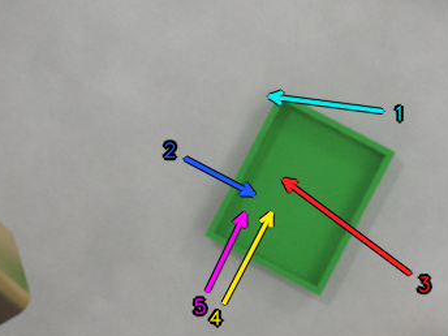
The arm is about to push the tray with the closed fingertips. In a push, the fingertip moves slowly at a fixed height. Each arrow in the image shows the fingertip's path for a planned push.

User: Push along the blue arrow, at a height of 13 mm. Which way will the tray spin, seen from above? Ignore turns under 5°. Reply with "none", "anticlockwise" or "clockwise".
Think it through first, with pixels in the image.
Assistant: The push goes from (186, 158) to (252, 193).
In the image, it goes mostly right.
The center of mass is at (300, 193).
The push's line passes below the center of mass.
Pushing right, below the center of mass, turns it counterclockwise.
Answer: anticlockwise
